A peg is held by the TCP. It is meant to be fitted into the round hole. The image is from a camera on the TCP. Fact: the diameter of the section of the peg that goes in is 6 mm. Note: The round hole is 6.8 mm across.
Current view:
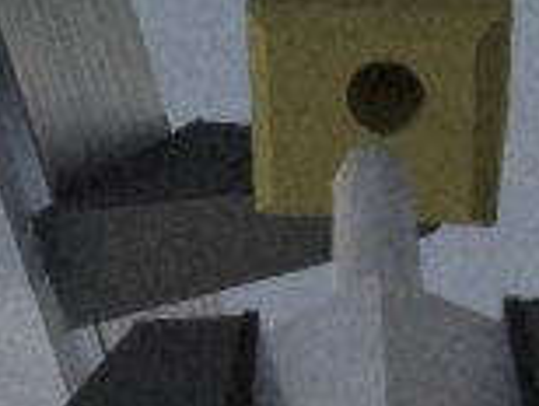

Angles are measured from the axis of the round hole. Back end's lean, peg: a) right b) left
a
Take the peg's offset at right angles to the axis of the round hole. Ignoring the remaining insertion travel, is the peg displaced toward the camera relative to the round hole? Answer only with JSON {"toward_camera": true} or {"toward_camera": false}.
{"toward_camera": false}
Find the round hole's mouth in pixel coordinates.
(385, 98)
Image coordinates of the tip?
(371, 163)
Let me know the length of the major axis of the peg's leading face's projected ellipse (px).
53
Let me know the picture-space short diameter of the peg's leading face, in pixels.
46
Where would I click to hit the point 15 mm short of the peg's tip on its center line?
(378, 267)
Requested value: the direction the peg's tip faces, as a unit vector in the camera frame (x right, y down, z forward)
[0.00, -0.47, 0.88]
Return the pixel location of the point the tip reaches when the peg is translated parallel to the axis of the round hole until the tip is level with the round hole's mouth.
(385, 117)
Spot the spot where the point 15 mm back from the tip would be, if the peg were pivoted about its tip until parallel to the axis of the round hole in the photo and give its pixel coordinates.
(342, 262)
